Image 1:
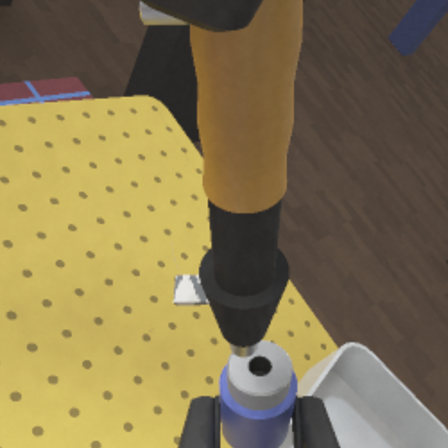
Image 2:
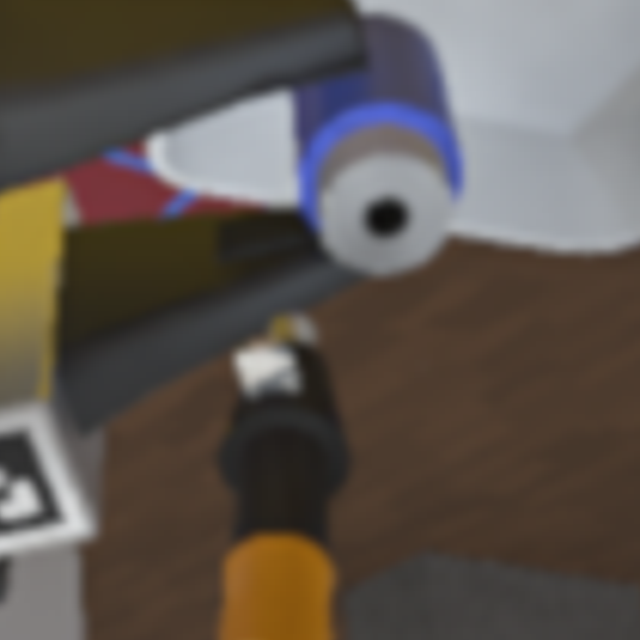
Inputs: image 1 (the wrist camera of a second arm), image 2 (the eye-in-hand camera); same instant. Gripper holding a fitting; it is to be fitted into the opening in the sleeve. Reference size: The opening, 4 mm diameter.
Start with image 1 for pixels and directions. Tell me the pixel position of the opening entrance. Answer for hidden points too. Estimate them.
(259, 366)
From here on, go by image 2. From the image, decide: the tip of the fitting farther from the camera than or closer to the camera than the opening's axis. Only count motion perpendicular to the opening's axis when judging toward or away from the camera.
Closer
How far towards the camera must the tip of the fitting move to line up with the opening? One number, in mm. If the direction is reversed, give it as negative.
-2.4
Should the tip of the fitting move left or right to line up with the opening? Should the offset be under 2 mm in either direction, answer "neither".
Right
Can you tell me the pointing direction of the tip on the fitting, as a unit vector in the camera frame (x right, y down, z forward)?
[0.08, -0.71, 0.70]
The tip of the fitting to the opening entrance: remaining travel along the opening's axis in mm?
18.5 mm
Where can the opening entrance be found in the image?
(386, 218)
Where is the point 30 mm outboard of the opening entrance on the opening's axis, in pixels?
(419, 436)
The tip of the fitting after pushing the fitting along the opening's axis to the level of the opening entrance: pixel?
(282, 207)
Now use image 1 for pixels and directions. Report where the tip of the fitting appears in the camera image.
(243, 346)
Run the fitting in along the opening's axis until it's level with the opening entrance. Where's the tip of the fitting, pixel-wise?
(241, 409)
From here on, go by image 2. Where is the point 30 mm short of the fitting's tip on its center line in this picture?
(276, 601)
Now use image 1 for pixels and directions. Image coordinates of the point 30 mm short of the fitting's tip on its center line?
(245, 157)
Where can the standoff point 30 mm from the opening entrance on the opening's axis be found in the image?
(271, 236)
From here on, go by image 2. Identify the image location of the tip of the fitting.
(291, 333)
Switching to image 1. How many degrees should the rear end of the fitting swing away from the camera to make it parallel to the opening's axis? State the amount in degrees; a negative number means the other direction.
4.0
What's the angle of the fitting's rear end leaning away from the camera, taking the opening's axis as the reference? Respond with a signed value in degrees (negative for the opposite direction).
-4.0
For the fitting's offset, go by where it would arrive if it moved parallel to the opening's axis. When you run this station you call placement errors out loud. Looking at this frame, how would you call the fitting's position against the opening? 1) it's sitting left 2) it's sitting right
1
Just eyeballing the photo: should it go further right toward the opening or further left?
It should go further right.
